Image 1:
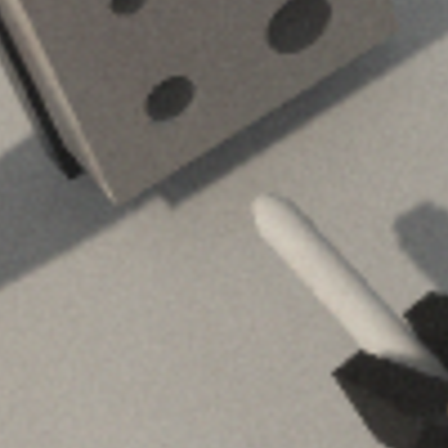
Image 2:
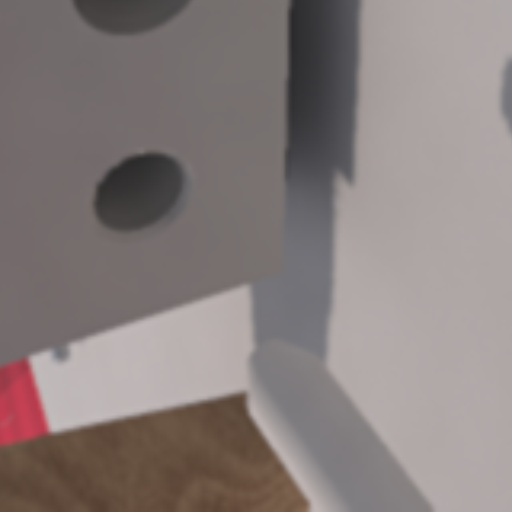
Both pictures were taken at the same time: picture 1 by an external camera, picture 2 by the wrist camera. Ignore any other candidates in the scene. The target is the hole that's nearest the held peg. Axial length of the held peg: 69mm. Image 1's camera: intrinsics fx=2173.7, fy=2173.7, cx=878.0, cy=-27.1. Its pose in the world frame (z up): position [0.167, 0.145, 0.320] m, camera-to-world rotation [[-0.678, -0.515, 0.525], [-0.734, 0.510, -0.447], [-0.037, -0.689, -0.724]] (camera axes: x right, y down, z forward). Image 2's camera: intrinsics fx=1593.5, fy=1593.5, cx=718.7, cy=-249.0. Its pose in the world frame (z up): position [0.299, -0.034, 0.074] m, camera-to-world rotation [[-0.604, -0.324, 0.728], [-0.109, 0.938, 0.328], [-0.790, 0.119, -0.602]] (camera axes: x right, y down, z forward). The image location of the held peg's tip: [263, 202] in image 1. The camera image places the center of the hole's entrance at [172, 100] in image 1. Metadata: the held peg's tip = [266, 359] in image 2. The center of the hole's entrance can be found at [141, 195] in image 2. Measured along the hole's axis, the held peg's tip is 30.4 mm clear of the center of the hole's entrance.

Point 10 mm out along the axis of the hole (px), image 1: [200, 131]
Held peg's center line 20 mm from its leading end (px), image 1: [326, 272]
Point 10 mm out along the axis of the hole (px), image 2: [174, 246]
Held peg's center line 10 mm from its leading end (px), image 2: [313, 424]
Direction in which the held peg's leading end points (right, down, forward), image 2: [-0.63, -0.32, 0.71]
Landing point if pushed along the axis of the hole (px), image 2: [156, 192]
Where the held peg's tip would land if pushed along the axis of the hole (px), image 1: [174, 106]
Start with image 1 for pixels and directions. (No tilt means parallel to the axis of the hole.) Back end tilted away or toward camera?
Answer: away
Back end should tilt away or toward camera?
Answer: toward
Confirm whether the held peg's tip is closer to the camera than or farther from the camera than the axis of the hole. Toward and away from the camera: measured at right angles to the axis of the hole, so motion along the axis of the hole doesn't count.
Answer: Farther
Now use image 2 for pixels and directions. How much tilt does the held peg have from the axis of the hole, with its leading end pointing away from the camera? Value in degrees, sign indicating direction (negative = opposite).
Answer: -1
